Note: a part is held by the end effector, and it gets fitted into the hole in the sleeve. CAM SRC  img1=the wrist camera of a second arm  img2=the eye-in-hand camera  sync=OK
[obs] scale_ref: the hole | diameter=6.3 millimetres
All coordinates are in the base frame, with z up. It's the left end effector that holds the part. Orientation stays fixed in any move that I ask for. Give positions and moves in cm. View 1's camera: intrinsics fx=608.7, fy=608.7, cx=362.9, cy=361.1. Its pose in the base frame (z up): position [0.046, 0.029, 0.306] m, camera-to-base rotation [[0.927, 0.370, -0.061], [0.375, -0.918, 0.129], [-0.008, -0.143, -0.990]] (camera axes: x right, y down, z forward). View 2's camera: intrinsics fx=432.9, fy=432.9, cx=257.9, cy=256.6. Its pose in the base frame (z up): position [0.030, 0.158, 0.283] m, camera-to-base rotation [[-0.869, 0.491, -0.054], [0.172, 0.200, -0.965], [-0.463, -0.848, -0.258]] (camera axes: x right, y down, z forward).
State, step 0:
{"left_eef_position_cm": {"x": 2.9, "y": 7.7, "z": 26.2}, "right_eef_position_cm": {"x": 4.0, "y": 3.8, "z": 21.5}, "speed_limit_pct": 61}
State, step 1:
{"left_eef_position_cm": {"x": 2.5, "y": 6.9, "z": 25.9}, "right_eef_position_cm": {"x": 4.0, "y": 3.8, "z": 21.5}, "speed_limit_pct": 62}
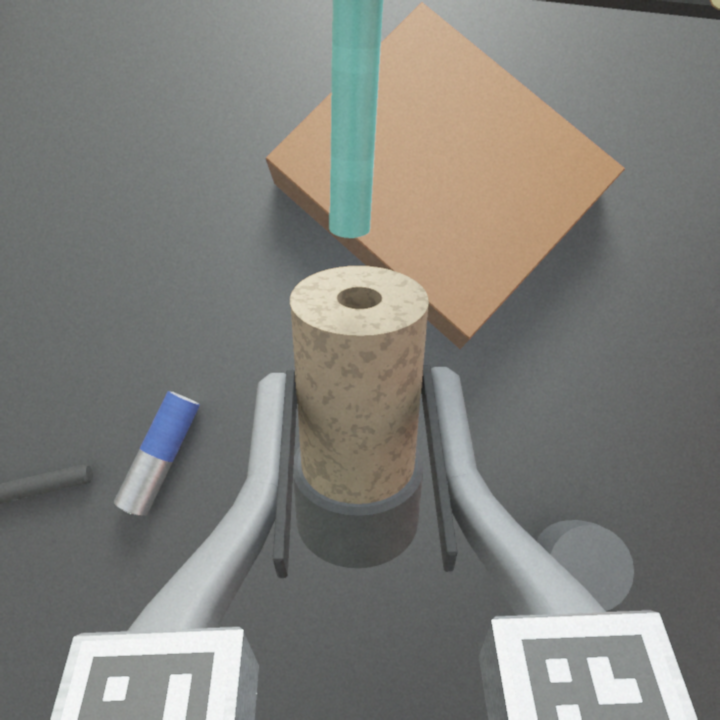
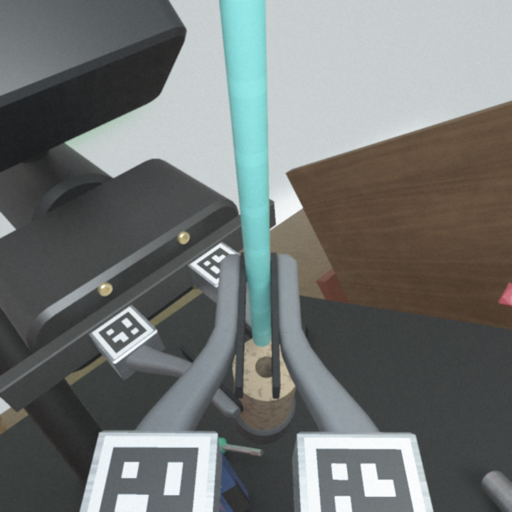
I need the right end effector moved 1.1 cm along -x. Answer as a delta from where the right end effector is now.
{"x": -1.1, "y": 0.0, "z": 0.0}
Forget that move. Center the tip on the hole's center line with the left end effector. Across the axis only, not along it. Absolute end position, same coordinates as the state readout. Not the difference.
{"x": 2.5, "y": 7.2, "z": 25.6}
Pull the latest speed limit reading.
62%
